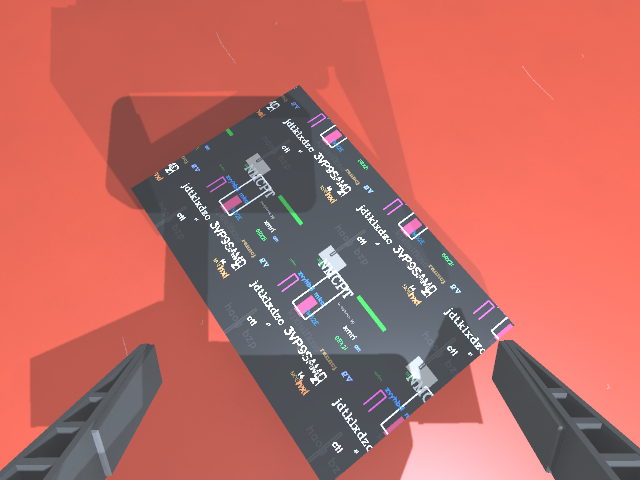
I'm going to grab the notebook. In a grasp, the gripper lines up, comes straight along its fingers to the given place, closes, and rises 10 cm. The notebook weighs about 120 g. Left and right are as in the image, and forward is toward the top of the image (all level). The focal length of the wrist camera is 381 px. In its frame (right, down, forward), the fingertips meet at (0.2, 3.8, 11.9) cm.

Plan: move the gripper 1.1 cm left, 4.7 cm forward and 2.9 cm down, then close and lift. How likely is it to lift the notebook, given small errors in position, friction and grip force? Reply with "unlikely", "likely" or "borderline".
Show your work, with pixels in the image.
Open fingertips: (176, 248) and (424, 245)
Their height above the table: 0.6 cm
Way in: a finger hits the notebook at (440, 275).
Answer: unlikely
